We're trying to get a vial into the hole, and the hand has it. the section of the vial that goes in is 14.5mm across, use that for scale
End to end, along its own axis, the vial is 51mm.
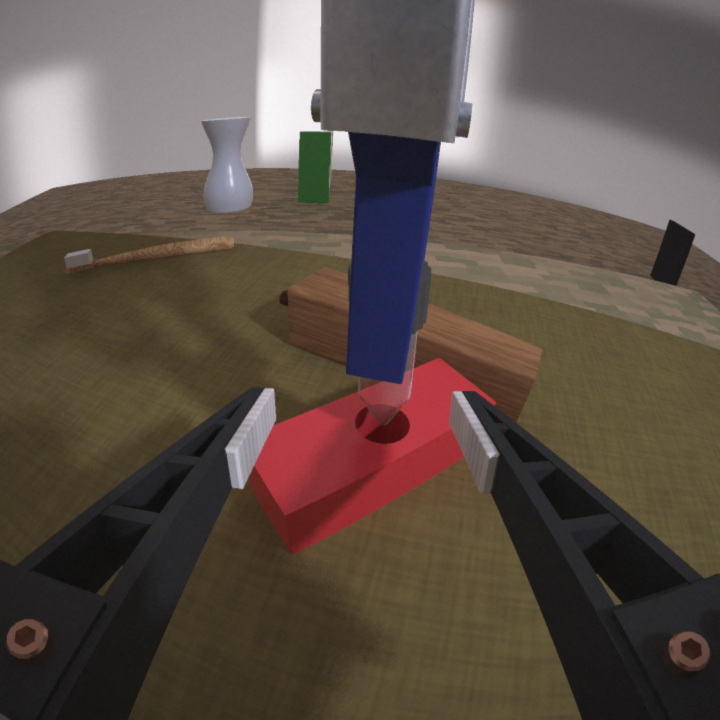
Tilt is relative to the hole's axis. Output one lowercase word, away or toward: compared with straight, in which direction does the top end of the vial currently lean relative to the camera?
toward
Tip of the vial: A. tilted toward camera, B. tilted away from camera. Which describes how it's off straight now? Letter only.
B
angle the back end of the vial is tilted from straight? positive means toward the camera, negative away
+5°
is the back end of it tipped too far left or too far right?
left
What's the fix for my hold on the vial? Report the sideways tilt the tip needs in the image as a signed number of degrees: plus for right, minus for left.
-4°
